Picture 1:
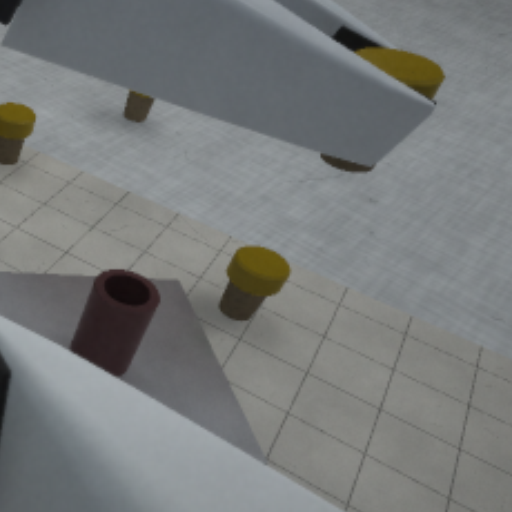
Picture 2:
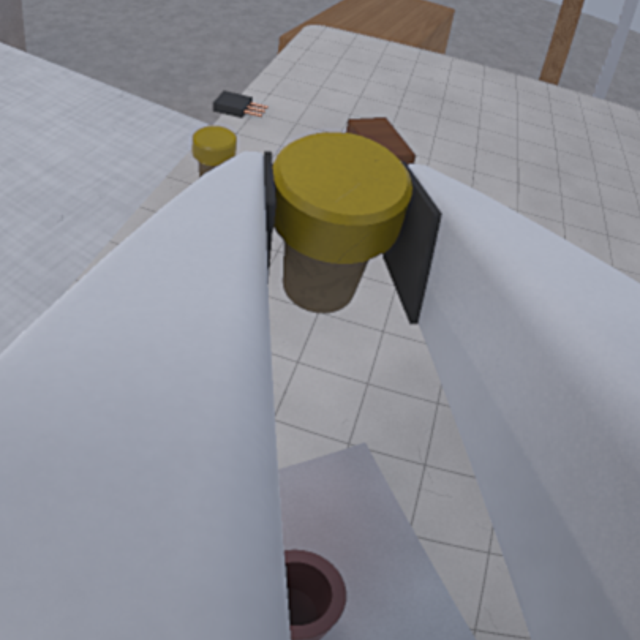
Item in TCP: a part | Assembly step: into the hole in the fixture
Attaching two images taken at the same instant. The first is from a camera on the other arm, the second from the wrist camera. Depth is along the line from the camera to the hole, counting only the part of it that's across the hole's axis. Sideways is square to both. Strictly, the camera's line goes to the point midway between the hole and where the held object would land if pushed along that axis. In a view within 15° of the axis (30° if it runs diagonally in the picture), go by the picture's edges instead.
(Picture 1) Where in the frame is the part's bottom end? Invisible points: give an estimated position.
(346, 159)
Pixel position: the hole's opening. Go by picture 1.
(127, 289)
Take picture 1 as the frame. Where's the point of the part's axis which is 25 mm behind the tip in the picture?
(394, 67)
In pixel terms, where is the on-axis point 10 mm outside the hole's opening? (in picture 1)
(137, 266)
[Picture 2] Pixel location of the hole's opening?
(296, 593)
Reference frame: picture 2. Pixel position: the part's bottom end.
(319, 284)
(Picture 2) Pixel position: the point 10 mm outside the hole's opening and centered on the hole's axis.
(301, 582)
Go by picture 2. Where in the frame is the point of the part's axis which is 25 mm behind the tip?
(343, 175)
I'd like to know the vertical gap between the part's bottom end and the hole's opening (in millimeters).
59.7 mm
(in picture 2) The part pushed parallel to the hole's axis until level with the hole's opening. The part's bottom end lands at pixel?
(287, 445)
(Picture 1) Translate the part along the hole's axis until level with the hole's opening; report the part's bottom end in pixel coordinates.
(248, 320)
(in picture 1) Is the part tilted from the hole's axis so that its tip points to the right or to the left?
right
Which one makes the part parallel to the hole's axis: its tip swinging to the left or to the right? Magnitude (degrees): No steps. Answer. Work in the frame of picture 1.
left, 4°
